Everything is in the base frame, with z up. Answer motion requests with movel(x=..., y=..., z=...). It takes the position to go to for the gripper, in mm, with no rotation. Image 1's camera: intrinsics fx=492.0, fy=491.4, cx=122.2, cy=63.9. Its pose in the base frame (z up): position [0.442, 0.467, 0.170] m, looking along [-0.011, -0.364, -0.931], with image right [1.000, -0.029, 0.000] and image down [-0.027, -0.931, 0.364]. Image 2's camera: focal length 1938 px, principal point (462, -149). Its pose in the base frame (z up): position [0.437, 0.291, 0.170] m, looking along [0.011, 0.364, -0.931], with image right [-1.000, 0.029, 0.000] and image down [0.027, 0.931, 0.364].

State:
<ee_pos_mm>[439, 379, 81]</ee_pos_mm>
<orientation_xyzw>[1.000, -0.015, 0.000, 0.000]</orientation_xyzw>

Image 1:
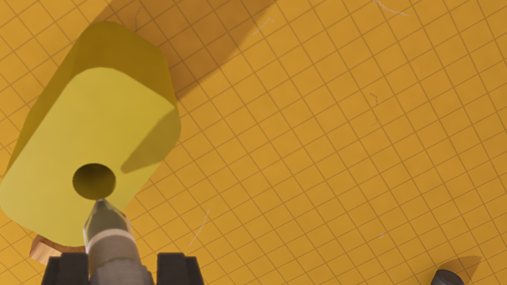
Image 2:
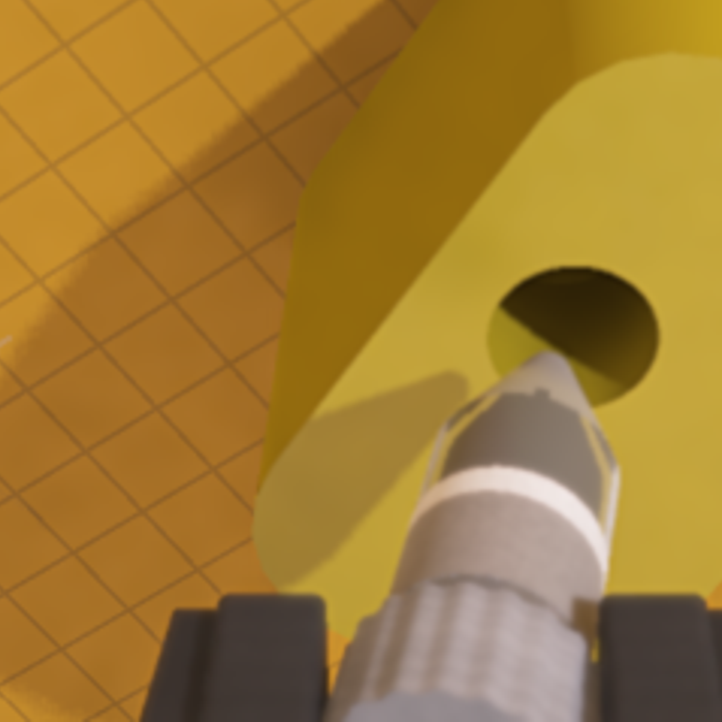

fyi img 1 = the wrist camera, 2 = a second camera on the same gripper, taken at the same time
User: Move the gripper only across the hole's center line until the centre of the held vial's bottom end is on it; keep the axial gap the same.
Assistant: movel(x=437, y=381, z=81)
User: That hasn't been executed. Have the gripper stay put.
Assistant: movel(x=439, y=379, z=81)
